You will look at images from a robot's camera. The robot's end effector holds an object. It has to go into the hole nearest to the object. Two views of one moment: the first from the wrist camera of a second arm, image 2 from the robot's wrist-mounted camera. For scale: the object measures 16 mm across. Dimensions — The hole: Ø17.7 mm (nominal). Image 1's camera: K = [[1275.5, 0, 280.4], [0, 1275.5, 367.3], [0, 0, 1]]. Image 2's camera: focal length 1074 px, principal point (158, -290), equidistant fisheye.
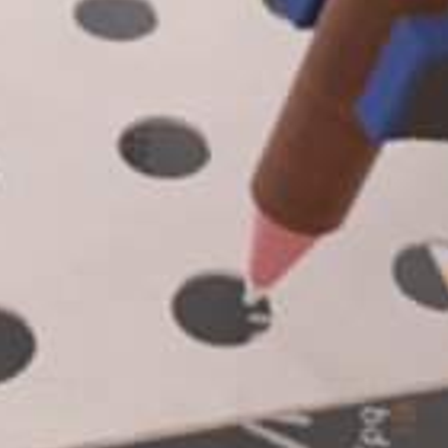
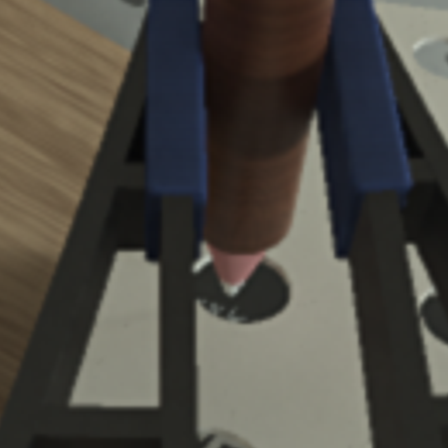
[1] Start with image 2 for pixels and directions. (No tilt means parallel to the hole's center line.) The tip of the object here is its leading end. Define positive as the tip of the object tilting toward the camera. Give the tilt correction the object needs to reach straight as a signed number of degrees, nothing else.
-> 11.5

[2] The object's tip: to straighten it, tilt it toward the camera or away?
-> Toward, by 11.5°.

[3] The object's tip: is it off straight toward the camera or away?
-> Away, by 11.5°.

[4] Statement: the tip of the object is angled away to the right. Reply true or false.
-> true

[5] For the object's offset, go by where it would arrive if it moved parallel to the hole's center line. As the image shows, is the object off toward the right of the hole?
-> No

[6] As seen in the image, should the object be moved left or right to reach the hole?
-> Right

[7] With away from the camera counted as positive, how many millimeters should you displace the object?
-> 4.0 mm

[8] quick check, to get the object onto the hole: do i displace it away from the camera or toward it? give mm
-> away from the camera, 4.0 mm
